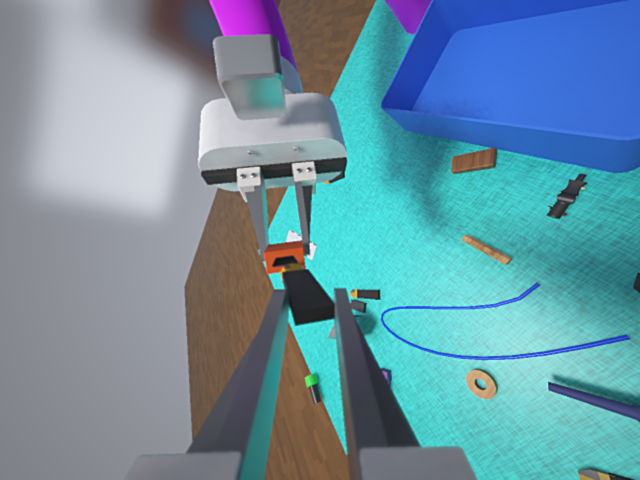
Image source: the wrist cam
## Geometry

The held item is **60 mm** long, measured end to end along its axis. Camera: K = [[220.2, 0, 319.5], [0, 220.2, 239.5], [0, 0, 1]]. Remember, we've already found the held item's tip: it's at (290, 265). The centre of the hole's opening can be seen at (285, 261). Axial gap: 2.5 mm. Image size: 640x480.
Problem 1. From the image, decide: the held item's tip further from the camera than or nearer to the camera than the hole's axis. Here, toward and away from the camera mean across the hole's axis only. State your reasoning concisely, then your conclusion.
Tip at (290, 265), hole at (285, 261)
Gap along the axis ≈ 2.5 mm
Pushed straight in, it lands at (290, 264)
Its miss has a component of 2.6 px further from the camera
Scale that way ≈ 1.52 px/mm
Offset = 2.6 / 1.52 = 1.7 mm
So: further
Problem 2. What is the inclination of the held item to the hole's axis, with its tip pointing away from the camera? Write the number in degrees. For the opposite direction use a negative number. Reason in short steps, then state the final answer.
Tip at (290, 265)
50 mm back along its center line: (309, 302)
If it were straight, that would be at (288, 300)
The difference has a component of 1.6 px further from the camera
At about 2.3 px/mm, that's 1.6 / 2.3 = 0.7 mm
Its tail end leans asin(0.7 / 50) = 1° that way, so its tip points nearer to the camera
So: -1
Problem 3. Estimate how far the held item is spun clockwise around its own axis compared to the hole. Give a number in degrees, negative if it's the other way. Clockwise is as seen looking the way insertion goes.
5
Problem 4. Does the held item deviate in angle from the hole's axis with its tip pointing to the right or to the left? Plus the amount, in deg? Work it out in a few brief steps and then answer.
Tip at (290, 265)
50 mm back along its center line: (309, 302)
If it were straight, that would be at (288, 300)
The difference has a component of 20.7 px to the right
At about 2.45 px/mm, that's 20.7 / 2.45 = 8.4 mm
Its tail end leans asin(8.4 / 50) = 10° that way, so its tip points to the left
So: left, 10°
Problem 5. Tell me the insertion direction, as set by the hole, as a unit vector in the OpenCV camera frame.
[-0.12, -0.17, 0.98]
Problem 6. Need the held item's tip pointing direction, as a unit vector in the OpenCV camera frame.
[-0.28, -0.20, 0.94]
